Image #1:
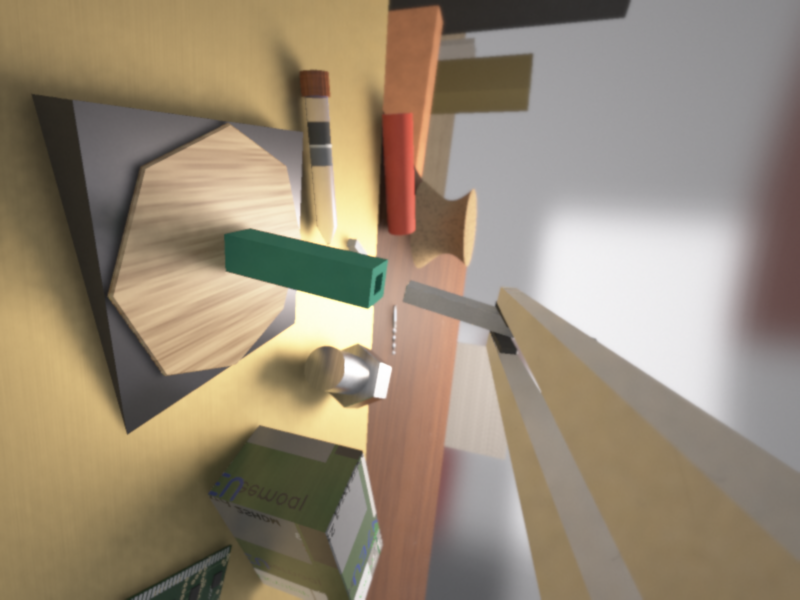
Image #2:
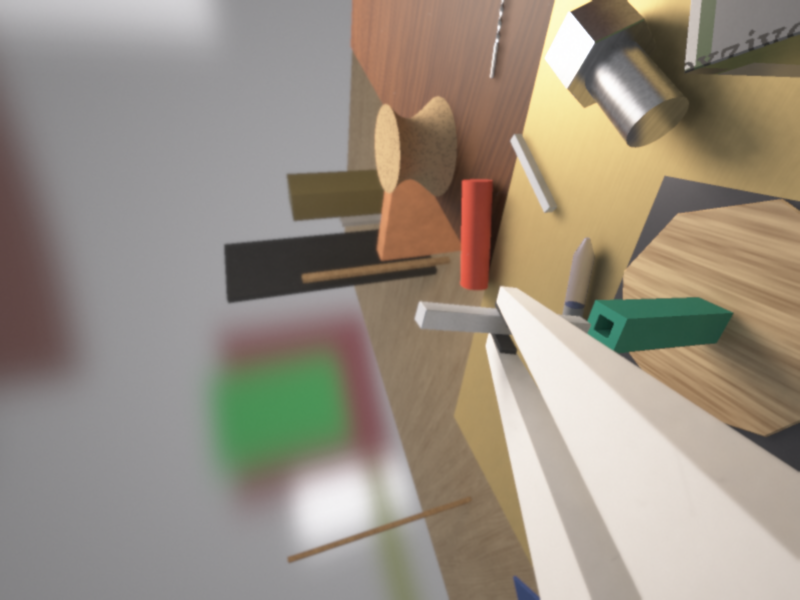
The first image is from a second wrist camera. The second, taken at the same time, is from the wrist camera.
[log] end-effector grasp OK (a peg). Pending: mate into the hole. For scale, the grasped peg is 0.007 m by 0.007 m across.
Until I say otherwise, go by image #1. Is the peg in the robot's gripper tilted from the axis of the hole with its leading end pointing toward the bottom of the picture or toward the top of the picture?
Up

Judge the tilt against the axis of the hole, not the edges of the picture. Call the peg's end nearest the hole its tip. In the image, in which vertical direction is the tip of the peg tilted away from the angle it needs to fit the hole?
Up

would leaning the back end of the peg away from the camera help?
no

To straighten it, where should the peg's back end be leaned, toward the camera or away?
It should be leaned toward the camera.

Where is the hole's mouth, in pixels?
[378, 283]

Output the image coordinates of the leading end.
[406, 290]

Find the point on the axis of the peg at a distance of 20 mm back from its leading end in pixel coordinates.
[457, 307]

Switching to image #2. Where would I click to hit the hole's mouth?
[603, 326]

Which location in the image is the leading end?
[582, 328]

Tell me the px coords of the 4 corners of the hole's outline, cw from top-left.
[599, 314], [614, 323], [607, 339], [593, 329]

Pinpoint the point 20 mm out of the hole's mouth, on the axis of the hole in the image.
[564, 329]

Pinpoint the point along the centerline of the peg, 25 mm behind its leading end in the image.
[529, 323]

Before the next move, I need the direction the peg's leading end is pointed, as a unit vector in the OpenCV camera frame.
[0.94, 0.09, 0.34]

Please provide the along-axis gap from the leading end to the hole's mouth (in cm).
1.14

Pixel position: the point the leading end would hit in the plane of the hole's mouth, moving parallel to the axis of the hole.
[603, 326]

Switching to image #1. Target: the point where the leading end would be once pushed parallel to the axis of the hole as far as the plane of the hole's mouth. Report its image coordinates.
[378, 283]
